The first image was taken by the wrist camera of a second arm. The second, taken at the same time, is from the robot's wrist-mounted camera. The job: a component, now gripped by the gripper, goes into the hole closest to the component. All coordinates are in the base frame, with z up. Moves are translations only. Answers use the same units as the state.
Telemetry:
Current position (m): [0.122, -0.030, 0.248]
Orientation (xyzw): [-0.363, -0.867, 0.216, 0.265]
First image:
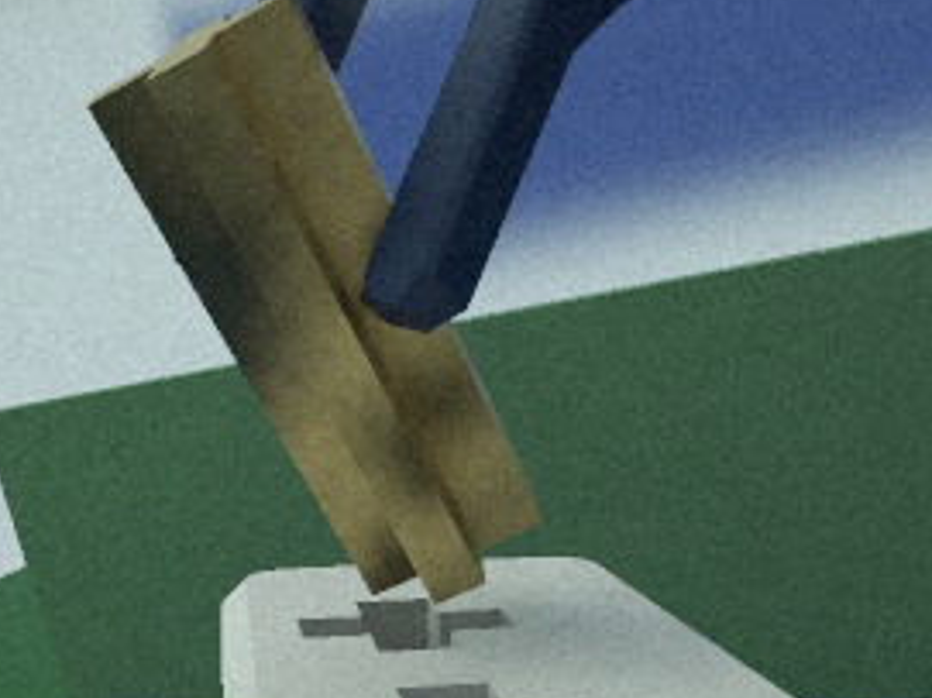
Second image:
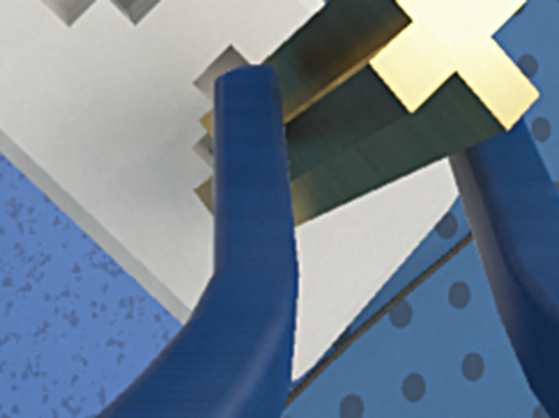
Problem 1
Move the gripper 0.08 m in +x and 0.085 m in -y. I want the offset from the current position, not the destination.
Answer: [0.080, -0.085, 0.000]
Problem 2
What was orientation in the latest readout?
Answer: [-0.363, -0.867, 0.216, 0.265]
